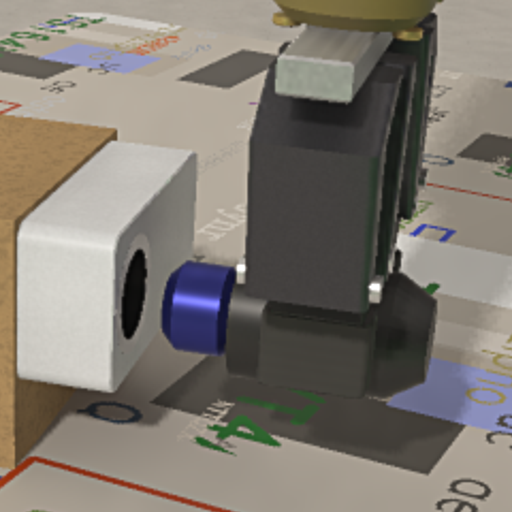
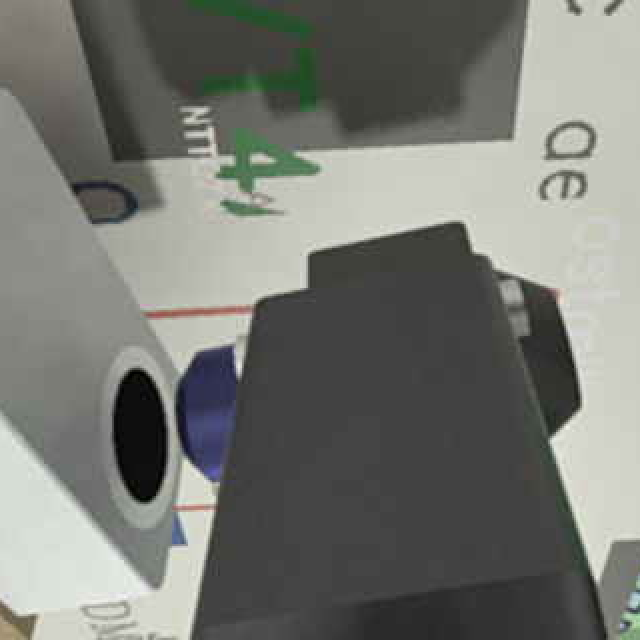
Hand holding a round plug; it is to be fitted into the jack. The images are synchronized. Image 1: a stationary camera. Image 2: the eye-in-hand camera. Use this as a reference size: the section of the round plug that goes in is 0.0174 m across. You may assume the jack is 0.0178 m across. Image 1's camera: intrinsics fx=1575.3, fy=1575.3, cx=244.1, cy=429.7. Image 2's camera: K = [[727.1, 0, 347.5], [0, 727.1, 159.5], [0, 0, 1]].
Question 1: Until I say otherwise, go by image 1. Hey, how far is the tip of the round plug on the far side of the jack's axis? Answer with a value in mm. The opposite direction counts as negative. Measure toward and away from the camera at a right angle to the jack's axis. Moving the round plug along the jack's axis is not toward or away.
0.4
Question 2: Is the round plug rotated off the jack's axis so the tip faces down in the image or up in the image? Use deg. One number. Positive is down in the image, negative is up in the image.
0
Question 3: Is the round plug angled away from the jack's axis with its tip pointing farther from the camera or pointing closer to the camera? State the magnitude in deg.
0°
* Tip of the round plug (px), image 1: [169, 303]
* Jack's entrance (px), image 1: [134, 294]
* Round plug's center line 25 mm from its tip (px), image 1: [296, 322]
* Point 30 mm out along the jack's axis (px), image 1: [286, 316]
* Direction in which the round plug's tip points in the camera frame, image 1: [-0.97, -0.15, 0.17]
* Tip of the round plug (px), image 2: [192, 418]
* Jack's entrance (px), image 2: [142, 433]
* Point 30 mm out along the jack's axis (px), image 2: [356, 392]
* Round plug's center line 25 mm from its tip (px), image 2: [370, 383]
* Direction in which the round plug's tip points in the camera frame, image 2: [-0.97, 0.22, 0.10]
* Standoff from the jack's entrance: 7.1 mm
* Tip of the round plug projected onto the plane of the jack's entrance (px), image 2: [143, 427]
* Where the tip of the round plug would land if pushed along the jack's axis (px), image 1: [134, 298]
